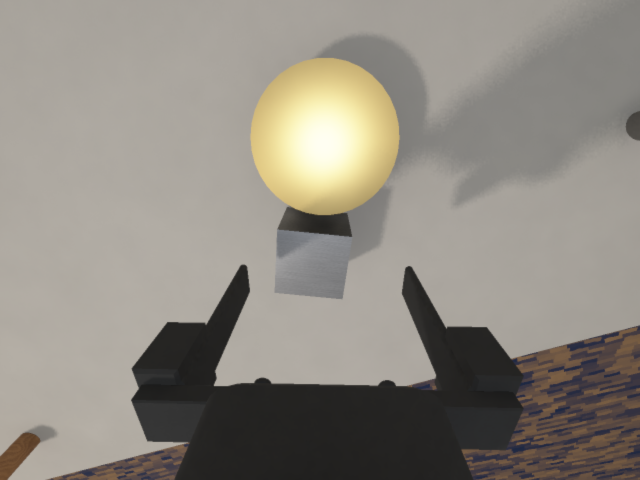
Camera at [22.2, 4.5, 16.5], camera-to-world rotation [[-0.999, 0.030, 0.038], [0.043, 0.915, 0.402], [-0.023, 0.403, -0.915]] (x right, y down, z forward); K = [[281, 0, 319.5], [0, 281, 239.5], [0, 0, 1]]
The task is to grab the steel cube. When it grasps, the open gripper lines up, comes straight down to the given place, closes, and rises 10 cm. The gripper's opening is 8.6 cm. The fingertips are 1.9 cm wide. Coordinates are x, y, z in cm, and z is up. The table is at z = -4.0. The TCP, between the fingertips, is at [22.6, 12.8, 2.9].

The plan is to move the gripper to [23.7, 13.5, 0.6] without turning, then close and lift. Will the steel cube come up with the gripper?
No.
